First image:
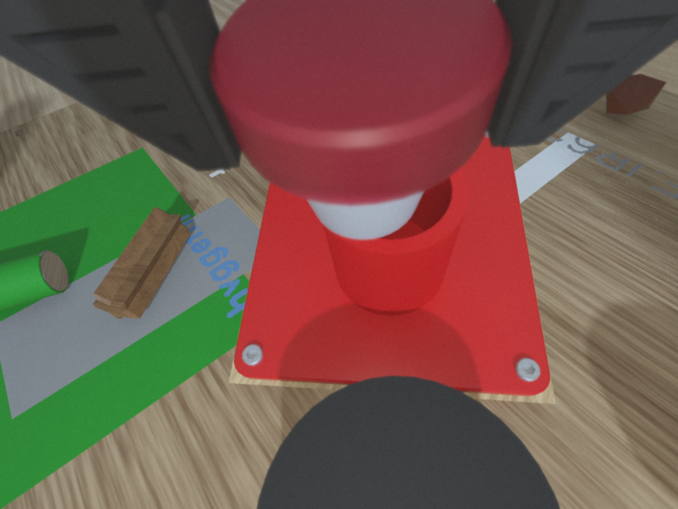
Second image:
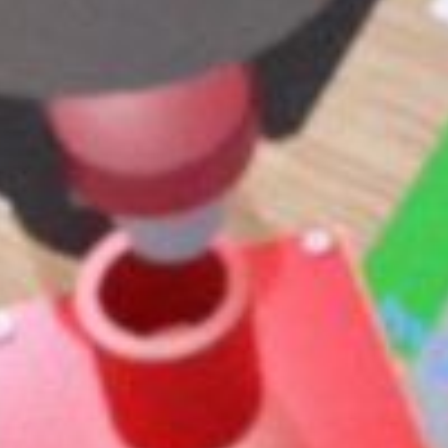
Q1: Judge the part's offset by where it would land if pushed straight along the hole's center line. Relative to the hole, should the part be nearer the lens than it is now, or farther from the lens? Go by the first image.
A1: Farther

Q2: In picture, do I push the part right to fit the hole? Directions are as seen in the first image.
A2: Yes

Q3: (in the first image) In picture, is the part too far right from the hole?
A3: No

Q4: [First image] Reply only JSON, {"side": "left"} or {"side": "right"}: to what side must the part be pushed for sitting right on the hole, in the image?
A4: {"side": "right"}
